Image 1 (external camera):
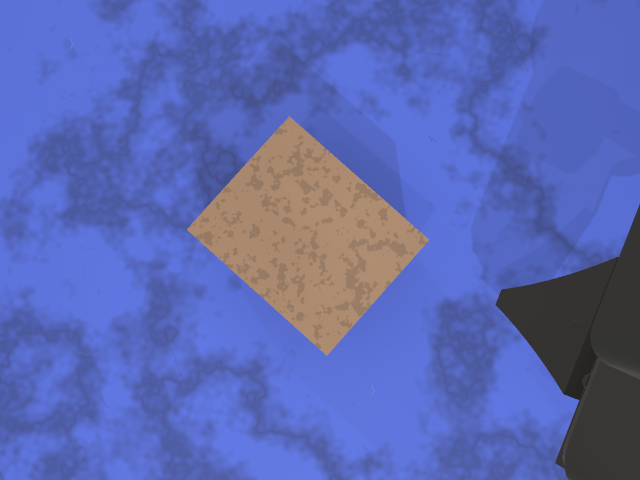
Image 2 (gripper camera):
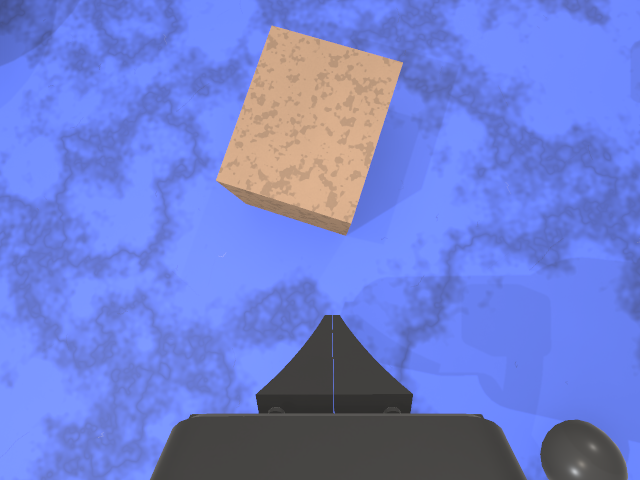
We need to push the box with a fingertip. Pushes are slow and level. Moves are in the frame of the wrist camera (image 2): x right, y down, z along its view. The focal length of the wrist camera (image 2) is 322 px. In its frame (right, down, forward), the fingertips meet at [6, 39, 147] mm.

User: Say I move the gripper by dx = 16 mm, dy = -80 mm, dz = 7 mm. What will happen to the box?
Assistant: It slides, and turns counterclockwise by about 35° (seen from above).

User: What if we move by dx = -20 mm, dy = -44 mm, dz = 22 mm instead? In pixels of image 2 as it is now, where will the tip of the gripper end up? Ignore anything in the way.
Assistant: [292, 231]
